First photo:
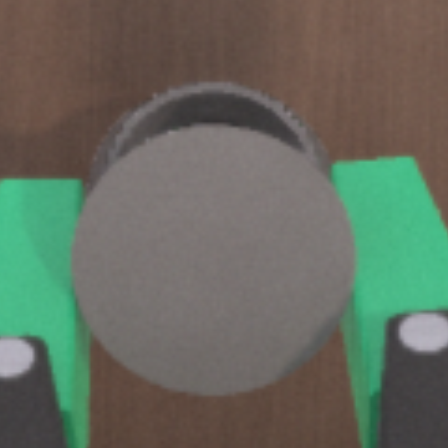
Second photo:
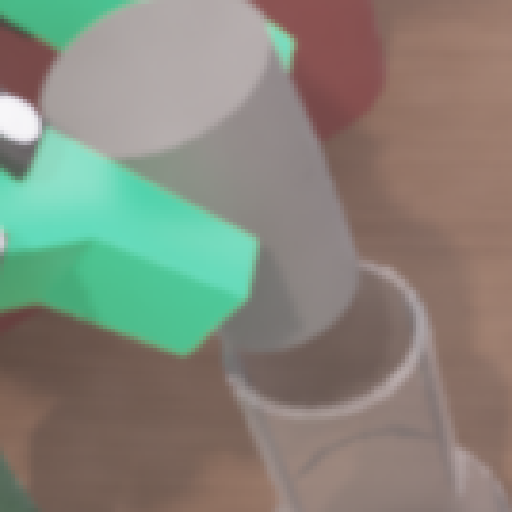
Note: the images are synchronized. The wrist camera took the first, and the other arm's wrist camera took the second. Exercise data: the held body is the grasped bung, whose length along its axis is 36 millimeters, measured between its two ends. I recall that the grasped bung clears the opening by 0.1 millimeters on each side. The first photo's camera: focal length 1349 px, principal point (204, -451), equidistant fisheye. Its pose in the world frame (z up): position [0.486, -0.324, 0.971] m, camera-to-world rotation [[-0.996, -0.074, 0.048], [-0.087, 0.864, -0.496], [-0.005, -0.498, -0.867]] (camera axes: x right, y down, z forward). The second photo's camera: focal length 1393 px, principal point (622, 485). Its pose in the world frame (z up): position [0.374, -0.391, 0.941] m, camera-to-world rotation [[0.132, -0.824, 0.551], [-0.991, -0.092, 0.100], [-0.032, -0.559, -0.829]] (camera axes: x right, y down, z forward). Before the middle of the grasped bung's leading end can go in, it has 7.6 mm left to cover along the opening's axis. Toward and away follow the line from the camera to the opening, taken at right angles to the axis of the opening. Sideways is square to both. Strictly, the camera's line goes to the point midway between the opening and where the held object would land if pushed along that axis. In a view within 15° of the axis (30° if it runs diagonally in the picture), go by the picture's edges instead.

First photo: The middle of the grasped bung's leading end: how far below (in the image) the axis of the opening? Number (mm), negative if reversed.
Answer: +4.1
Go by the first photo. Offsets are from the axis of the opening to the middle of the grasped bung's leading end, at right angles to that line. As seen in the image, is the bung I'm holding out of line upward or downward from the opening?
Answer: downward
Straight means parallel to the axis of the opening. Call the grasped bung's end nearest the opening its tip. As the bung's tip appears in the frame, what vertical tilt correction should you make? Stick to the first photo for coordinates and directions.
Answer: Tip tilted down
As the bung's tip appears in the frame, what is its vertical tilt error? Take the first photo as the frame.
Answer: Tip tilted up
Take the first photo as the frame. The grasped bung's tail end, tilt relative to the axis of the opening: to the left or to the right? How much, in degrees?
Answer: 2° right
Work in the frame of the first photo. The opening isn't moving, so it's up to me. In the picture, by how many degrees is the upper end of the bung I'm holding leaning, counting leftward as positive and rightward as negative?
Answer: -2°
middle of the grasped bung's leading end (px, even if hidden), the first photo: (200, 218)
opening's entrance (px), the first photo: (212, 188)
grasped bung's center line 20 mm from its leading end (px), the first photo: (207, 240)
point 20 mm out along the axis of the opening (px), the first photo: (212, 179)
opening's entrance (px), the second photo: (324, 333)
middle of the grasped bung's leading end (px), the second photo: (282, 286)
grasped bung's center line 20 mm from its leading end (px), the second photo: (217, 175)
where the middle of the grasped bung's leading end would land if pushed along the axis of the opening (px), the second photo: (295, 325)
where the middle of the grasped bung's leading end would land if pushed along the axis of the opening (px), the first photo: (201, 220)
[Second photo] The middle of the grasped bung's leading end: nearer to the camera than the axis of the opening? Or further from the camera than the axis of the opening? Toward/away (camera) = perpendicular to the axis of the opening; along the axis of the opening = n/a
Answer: further
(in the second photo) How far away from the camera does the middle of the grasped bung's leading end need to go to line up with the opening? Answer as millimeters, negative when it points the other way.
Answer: -2.8
